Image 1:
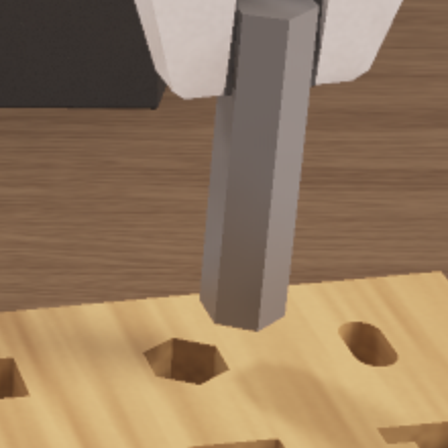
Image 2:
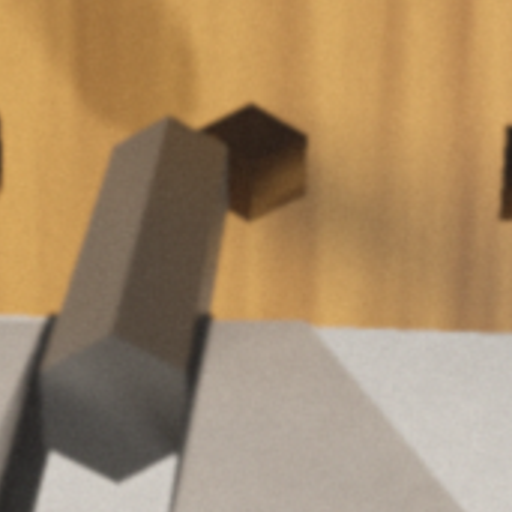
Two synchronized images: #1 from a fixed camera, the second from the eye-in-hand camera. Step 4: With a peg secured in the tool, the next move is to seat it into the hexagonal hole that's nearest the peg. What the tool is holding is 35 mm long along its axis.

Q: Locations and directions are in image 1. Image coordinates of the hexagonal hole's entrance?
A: (186, 360)
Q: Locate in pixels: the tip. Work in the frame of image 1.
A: (241, 308)
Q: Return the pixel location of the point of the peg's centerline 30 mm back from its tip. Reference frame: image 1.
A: (267, 46)
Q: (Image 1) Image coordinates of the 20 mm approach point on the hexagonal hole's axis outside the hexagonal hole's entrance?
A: (196, 191)
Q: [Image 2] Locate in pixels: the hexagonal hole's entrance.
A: (250, 163)
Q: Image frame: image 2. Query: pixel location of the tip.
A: (171, 176)
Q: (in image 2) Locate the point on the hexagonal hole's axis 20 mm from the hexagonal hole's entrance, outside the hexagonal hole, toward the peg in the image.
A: (235, 288)
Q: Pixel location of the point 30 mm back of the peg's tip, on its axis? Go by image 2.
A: (124, 369)
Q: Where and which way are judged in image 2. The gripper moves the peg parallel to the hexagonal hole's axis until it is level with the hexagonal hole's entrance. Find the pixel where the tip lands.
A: (179, 137)
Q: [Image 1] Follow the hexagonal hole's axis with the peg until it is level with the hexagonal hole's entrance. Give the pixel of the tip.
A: (237, 365)
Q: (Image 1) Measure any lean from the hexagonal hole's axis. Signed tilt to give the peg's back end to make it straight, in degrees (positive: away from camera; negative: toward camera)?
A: +2°
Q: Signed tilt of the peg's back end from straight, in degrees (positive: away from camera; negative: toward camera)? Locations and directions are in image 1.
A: -2°
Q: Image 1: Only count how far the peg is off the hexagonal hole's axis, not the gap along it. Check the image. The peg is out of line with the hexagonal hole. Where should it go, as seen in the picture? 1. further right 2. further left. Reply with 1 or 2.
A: 2
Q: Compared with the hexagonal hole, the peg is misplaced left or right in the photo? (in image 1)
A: Right
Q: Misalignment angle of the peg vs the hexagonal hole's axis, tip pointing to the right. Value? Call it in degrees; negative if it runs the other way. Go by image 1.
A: -1
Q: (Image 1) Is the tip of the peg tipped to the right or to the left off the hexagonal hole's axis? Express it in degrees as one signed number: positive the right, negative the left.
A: -1
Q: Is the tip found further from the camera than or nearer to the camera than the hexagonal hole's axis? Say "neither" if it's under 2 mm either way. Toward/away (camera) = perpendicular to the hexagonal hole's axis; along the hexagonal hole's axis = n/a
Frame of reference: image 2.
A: neither
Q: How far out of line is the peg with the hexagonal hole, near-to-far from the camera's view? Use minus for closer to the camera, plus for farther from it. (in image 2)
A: -1 mm
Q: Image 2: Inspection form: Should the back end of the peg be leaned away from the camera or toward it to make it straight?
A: The back end should be leaned 3° away from the camera.
